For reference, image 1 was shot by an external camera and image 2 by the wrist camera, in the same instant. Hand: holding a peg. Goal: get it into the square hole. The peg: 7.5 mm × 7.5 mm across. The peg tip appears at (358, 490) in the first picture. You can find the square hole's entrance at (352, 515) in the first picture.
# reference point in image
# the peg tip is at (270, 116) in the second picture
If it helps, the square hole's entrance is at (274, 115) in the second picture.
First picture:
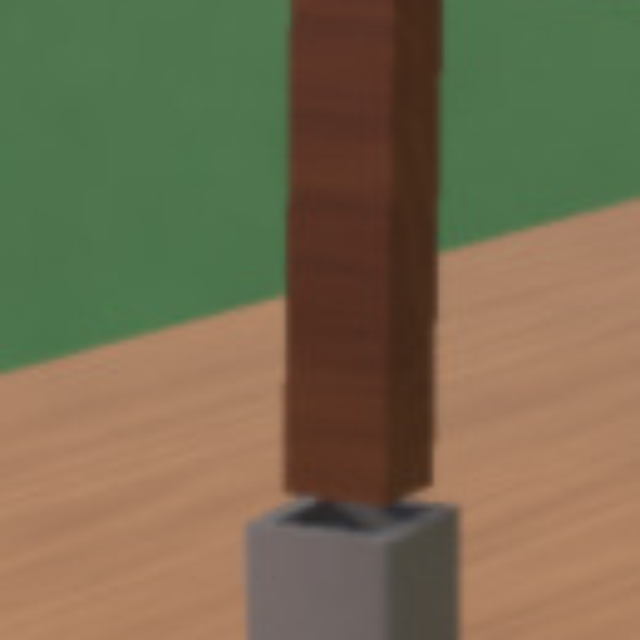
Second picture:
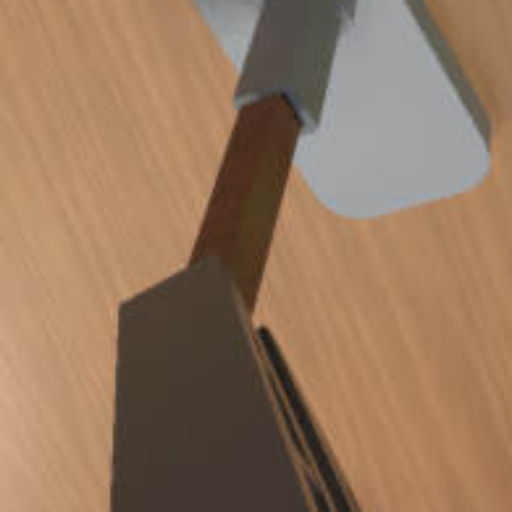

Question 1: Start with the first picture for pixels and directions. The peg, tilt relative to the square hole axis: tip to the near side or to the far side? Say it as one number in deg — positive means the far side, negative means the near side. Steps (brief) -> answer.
Tip at (358, 490)
20 mm back along its center line: (363, 194)
If it were straight, that would be at (355, 195)
The difference has a component of 1.3 px to the far side
At about 2.82 px/mm, that's 1.3 / 2.82 = 0.5 mm
Its tail end leans asin(0.5 / 20) = 1° that way, so its tip points to the near side
Final answer: -1
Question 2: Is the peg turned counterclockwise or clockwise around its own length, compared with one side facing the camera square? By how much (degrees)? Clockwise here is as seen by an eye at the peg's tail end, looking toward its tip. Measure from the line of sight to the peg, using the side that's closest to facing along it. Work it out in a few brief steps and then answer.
Across its tip, its midline runs from (308, 484) to (409, 496)
Square to the camera, that would run from (302, 489) to (414, 491)
So it's rolled about 26° clockwise
Final answer: 26° clockwise
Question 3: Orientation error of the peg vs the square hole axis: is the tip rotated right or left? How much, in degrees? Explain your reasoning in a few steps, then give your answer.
Tip at (358, 490)
20 mm back along its center line: (363, 194)
If it were straight, that would be at (355, 195)
The difference has a component of 8.3 px right
At about 15.27 px/mm, that's 8.3 / 15.27 = 0.5 mm
Its tail end leans asin(0.5 / 20) = 1° that way, so its tip points left
Final answer: 1° left
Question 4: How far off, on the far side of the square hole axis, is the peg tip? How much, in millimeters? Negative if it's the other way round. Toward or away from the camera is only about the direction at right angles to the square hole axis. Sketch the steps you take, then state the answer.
The first picture: tip at (358, 490), square hole at (352, 515)
The second picture: tip at (270, 116), square hole at (274, 115)
Let g be the gap along the axis, d the offset away from the first picture's camera, and s the offset to the right in the first picture
s ≈ 0.4 mm
In the first picture it looks 1.7 mm out along the axis: 0.97 g + 0.24 d = 1.7
In the second picture it looks -0.6 mm across the axis (right is positive): -0.92 d + 0.4 s = -0.6
Solving: g = 1.5 mm, d = 0.8 mm
Final answer: 0.8
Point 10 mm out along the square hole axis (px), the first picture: (351, 369)
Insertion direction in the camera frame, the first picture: [-0.02, 0.97, 0.24]
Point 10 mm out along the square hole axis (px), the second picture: (265, 149)
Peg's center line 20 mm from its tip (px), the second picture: (250, 184)
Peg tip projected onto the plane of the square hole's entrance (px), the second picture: (272, 111)
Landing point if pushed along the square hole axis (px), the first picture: (358, 512)
